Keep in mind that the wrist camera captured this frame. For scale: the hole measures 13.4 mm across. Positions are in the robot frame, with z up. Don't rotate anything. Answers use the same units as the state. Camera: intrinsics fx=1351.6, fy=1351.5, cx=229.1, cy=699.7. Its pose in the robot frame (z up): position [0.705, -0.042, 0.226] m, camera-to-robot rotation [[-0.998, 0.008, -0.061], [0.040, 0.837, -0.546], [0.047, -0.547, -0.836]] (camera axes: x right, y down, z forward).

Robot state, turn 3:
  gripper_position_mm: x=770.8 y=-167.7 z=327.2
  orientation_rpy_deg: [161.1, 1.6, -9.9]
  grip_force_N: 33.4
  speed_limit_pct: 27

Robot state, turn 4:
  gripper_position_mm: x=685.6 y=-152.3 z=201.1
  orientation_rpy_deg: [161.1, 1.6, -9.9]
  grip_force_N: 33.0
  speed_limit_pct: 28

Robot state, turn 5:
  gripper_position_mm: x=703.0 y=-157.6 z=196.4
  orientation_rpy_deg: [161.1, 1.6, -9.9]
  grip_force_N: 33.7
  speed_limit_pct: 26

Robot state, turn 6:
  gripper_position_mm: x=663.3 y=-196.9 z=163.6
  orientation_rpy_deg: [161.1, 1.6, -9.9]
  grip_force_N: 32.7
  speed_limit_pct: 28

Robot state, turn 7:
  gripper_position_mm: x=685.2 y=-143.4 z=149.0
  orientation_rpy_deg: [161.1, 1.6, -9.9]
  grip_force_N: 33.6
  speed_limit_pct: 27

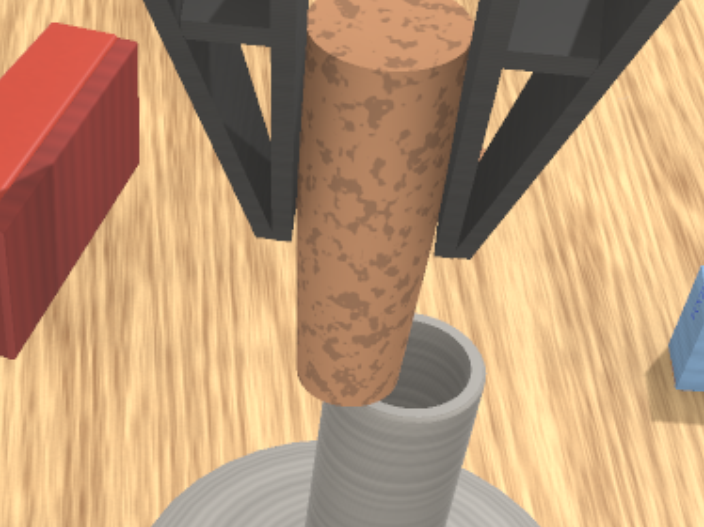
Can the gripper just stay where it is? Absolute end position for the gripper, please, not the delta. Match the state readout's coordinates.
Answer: x=685.2 y=-143.4 z=149.0
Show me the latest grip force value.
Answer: 33.6 N
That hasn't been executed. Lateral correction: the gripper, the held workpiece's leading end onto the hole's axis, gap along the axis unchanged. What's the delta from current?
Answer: x=-7.5 y=-5.8 z=0.0
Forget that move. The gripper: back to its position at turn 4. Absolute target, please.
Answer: x=685.6 y=-152.3 z=201.1
